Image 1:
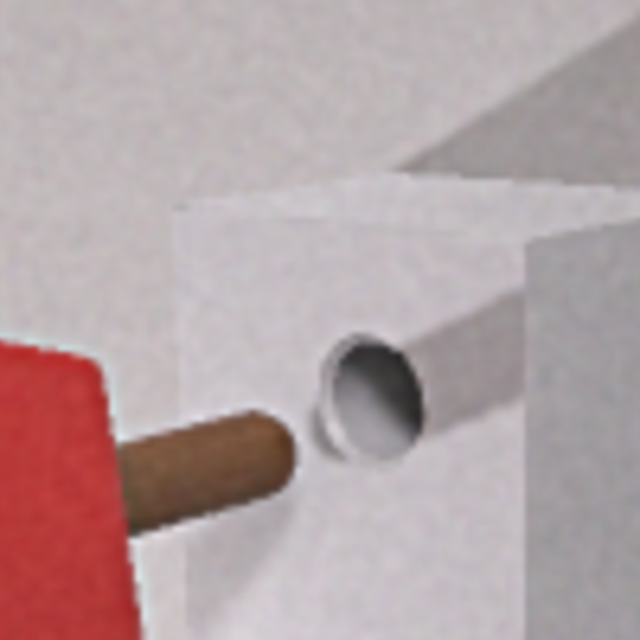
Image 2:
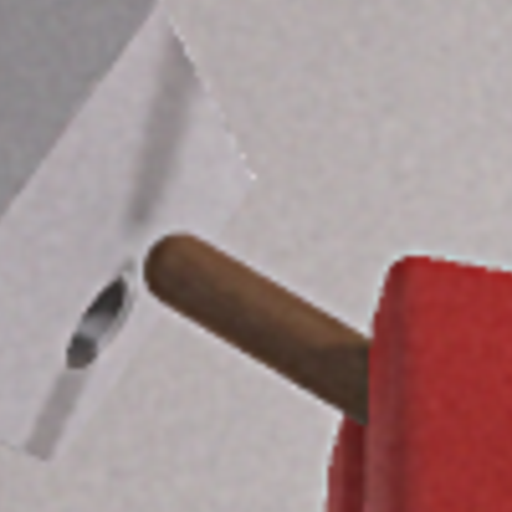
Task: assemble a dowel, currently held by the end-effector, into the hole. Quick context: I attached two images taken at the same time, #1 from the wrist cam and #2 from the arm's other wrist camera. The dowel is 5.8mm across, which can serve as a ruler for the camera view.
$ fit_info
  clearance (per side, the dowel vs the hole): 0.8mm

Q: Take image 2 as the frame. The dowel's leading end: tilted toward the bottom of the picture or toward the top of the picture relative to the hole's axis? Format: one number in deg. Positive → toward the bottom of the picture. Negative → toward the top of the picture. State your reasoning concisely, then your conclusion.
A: Leading end at (151, 252)
10 mm back along its center line: (257, 316)
If it were straight, that would be at (257, 320)
The difference has a component of 3.5 px toward the top of the picture
At about 13.31 px/mm, that's 3.5 / 13.31 = 0.3 mm
Its back end leans asin(0.3 / 10) = 2° that way, so its leading end points toward the bottom of the picture
Final answer: 2
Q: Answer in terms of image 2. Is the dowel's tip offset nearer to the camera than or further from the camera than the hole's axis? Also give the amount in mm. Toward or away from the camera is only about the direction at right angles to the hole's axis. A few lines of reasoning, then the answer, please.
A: Image 2: leading end at (151, 252), hole at (103, 322)
Image 1: leading end at (284, 446), hole at (369, 402)
Let g be the gap along the axis, d the offset away from image 2's camera, and s the offset downward in image 2
s ≈ -6.5 mm
In image 2 it looks 0.0 mm out along the axis: 0.94 g + 0.35 d + 0.01 s = 0.0
In image 1 it looks 1.5 mm across the axis (down is positive): -0.97 d + 0.23 s = 1.5
Solving: g = 1.2 mm, d = -3.1 mm
Final answer: Nearer, 3.1 mm
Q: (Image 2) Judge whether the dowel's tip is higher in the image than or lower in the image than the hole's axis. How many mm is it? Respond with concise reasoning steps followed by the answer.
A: Leading end at (151, 252), hole at (103, 322)
Gap along the axis ≈ 1.2 mm
Pushed straight in, it lands at (138, 244)
Its miss has a component of 84.3 px toward the top of the picture
Scale that way ≈ 12.94 px/mm
Offset = 84.3 / 12.94 = 6.5 mm
Final answer: Higher, 6.5 mm
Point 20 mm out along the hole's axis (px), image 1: (120, 461)
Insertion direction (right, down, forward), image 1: [0.84, -0.15, 0.51]
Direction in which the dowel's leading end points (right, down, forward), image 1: [0.85, -0.18, 0.49]
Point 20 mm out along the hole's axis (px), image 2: (312, 459)
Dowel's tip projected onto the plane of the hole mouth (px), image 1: (298, 443)
